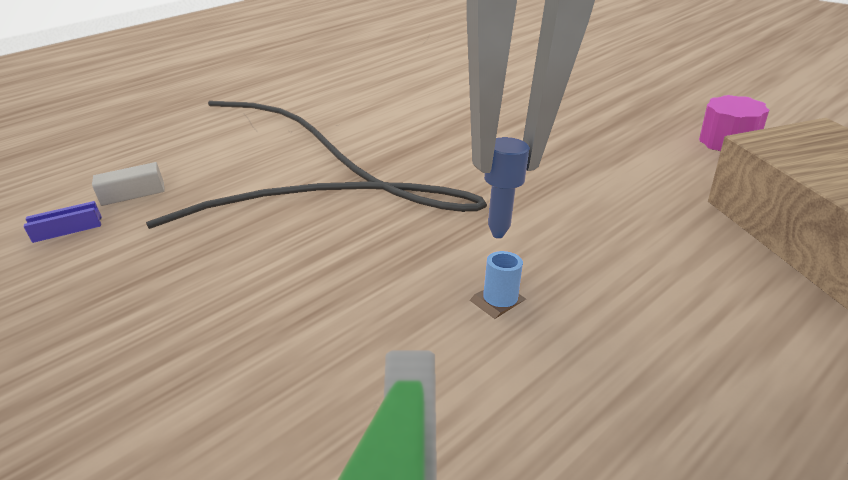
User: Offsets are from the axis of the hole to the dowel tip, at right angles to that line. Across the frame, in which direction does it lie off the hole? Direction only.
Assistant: left
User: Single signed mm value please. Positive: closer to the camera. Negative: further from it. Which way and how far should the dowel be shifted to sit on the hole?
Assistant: 4.5
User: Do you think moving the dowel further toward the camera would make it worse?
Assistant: No
